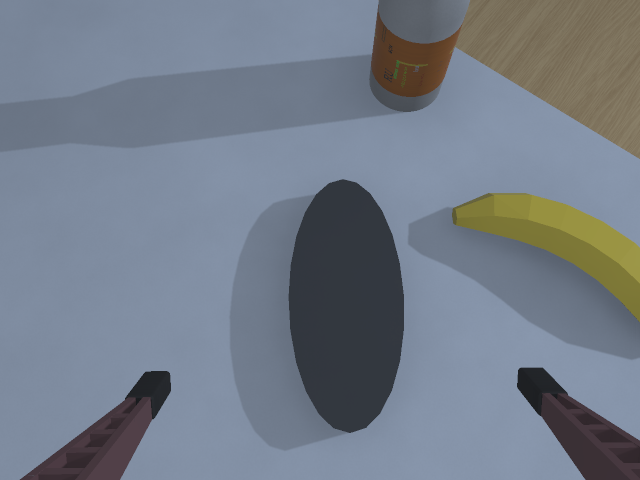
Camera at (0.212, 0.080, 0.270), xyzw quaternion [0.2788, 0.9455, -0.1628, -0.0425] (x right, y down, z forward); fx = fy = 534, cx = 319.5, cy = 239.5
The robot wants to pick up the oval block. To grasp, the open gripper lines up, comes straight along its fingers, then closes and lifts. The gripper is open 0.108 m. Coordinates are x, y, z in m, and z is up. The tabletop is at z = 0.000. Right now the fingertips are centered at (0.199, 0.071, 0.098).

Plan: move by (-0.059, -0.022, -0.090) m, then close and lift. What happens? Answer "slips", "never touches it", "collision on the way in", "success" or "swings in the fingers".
collision on the way in

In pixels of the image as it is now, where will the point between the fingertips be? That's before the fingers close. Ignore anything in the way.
(412, 291)

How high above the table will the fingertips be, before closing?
0.008 m
